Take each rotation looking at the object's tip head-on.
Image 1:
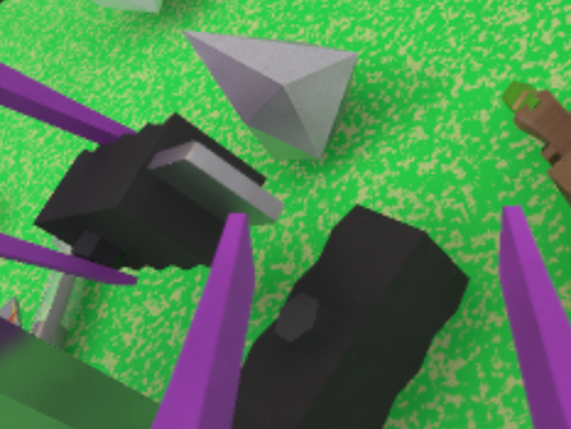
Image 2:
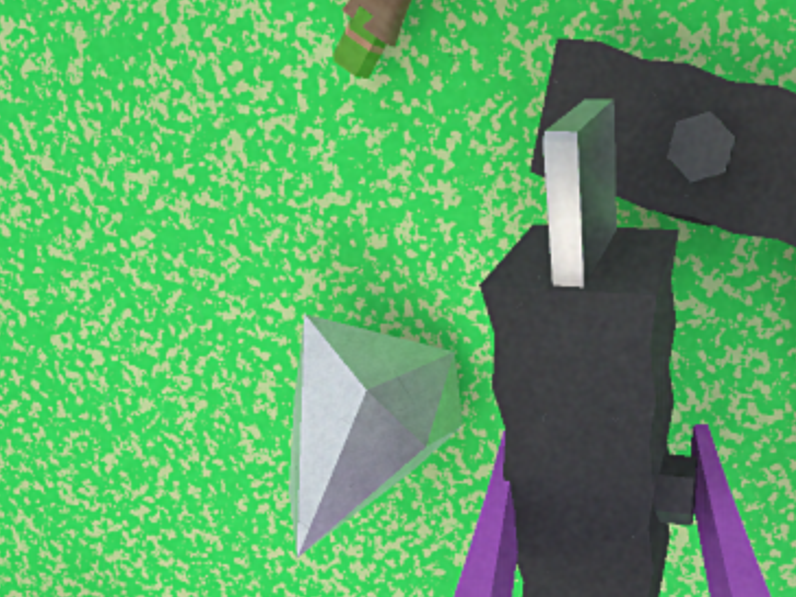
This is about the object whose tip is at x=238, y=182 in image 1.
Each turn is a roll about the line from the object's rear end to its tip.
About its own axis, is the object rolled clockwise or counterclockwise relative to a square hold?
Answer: Clockwise
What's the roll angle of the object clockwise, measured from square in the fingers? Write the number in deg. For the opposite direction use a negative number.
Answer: 12.4
